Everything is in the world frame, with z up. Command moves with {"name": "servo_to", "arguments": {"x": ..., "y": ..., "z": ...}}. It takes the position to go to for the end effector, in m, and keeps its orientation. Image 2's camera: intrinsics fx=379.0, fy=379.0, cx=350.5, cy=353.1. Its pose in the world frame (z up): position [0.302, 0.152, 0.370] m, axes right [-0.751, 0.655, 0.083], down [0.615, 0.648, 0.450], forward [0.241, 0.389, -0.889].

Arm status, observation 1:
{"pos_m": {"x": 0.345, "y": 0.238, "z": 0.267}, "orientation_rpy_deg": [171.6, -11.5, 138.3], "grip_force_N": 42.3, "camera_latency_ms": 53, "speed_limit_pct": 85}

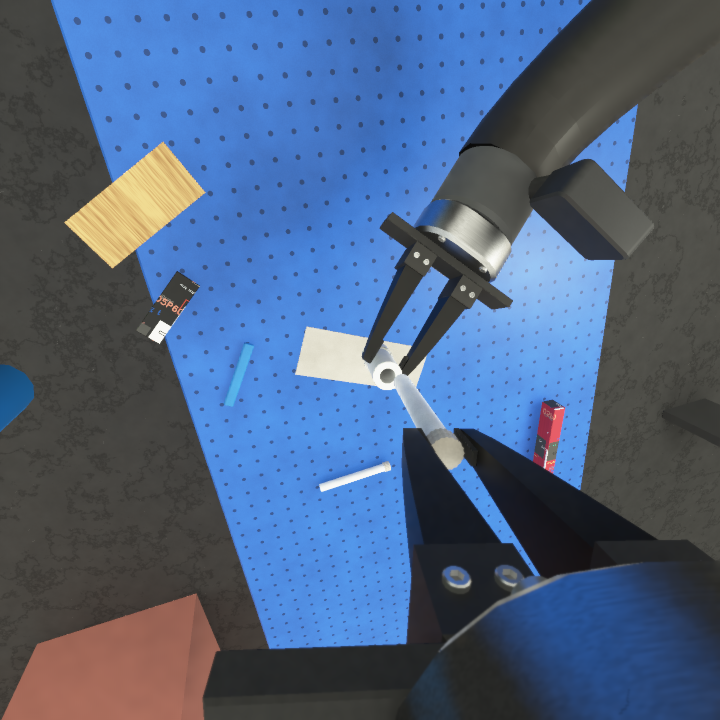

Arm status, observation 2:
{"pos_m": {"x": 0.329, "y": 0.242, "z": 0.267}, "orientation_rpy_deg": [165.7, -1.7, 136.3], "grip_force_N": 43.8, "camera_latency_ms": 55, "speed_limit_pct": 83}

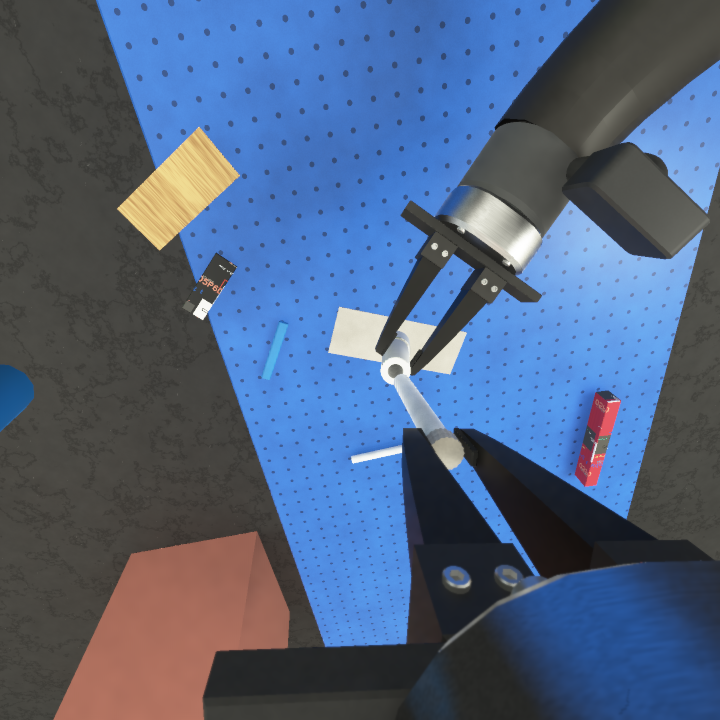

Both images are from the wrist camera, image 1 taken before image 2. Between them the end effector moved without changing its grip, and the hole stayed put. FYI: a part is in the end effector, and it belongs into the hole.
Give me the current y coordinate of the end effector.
0.242 m
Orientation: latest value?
[165.7, -1.7, 136.3]
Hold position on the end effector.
{"name": "servo_to", "arguments": {"x": 0.329, "y": 0.242, "z": 0.267}}
